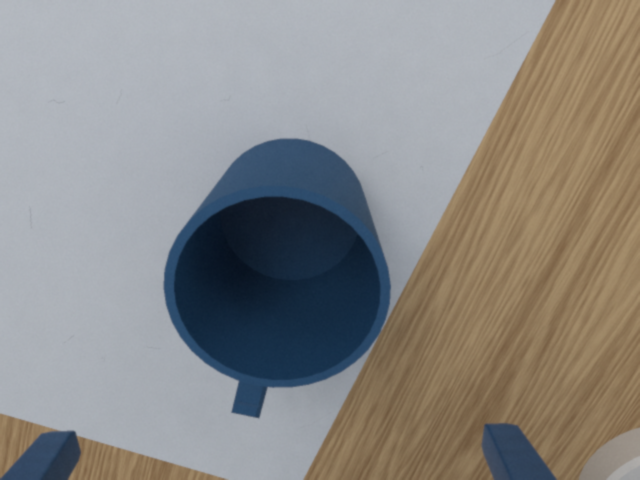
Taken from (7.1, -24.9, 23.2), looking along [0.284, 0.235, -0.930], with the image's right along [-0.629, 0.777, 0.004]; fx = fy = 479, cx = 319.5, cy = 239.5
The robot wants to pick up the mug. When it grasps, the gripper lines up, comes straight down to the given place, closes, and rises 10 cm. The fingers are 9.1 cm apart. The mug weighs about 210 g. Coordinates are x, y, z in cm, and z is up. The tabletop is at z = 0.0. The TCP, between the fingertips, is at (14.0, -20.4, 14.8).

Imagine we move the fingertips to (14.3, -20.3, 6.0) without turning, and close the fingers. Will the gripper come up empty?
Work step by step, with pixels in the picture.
Open fingertips: (179, 279) and (408, 275)
Their height above the table: 6.0 cm
Way in: clear.
The fingers overlap it by 2.7 cm from their tips.
Width at the pads: 7.6 cm
Once gripped, the pads press on it head-on.
Weight: about 210 g
Center of mass: (283, 253), 0.3 cm horizontally from the middle of where it's gripped
The pads can hold that.
Answer: No

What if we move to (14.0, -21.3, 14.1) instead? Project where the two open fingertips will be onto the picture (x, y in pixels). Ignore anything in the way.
(57, 398) and (444, 391)

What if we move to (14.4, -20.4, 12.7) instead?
(108, 390) and (445, 384)

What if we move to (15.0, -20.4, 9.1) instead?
(142, 332) and (407, 327)

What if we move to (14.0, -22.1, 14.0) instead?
(30, 381) and (421, 374)

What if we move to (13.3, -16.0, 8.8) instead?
(276, 363) and (530, 358)

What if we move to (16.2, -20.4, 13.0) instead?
(69, 441) and (402, 435)

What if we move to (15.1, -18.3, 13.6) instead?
(152, 468) and (494, 462)
